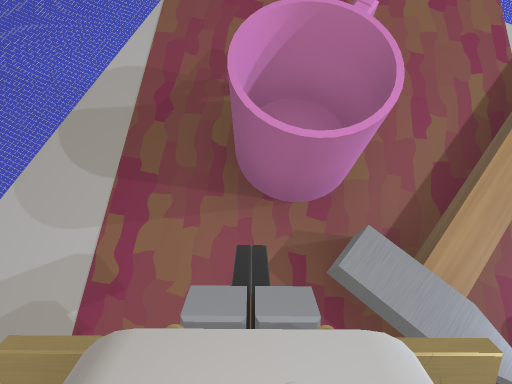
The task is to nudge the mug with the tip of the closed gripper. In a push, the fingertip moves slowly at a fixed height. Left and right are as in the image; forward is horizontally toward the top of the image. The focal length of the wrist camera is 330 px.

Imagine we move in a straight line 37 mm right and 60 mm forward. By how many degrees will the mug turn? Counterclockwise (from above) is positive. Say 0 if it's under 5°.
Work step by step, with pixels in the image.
The push goes from (251, 269) to (329, 140).
In the image, it goes mostly up.
The center of mass is at (305, 111). Projected to the push's height, it's at (314, 80).
The push's line passes right of the center of mass.
Pushing up, right of the center of mass, turns it counterclockwise.
Answer: 9

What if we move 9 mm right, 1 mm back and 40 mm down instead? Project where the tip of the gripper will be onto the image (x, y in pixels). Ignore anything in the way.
(268, 281)
